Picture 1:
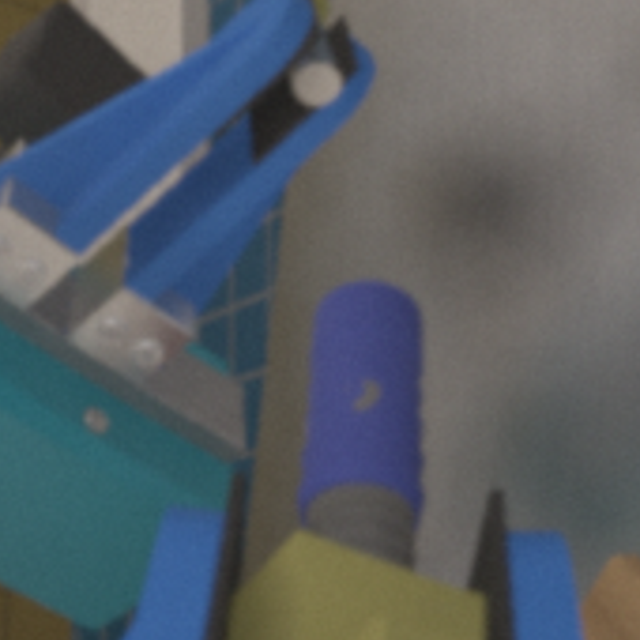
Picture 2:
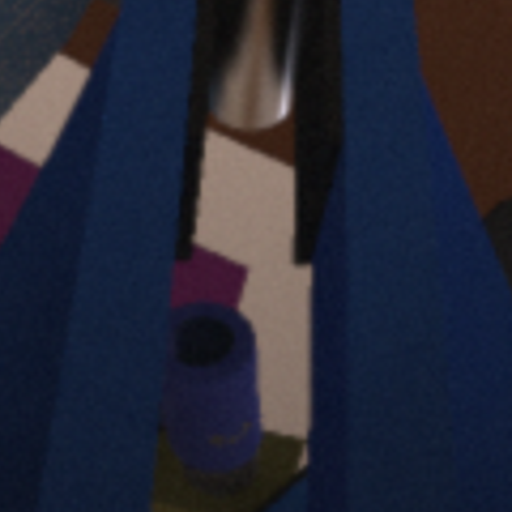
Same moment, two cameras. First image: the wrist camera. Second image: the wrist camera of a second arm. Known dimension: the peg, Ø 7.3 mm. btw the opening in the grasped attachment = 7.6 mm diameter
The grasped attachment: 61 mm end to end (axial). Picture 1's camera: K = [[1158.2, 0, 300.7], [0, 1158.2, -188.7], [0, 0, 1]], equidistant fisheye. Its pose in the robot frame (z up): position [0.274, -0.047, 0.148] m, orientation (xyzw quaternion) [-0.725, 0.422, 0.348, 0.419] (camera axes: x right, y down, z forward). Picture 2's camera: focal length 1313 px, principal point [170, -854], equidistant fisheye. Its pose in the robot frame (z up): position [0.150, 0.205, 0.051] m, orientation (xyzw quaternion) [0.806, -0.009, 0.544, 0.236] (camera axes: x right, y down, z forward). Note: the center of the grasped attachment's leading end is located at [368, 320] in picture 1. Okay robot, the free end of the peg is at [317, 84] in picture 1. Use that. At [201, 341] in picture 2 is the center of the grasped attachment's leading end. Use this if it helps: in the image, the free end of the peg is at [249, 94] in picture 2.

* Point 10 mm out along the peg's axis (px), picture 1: [325, 113]
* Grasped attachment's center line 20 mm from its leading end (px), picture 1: [363, 440]
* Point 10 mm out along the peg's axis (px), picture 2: [242, 147]
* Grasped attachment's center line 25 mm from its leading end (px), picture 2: [213, 422]
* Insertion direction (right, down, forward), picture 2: [0.02, -0.95, -0.31]
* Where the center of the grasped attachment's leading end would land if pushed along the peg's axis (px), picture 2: [227, 121]
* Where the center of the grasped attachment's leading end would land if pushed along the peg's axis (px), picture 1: [312, 103]
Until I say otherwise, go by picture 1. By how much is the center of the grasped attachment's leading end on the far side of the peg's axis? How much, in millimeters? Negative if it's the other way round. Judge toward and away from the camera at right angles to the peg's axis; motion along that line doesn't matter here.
3
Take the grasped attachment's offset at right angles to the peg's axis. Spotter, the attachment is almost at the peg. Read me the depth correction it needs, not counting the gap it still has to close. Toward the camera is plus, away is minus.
+3 mm
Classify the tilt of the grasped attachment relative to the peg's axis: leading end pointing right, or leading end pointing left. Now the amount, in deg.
10° right
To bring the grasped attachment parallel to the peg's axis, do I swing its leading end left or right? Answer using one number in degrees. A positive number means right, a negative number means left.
-10
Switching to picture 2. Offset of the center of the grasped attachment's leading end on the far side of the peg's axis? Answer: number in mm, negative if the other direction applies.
-3
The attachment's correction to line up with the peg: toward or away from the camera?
Away
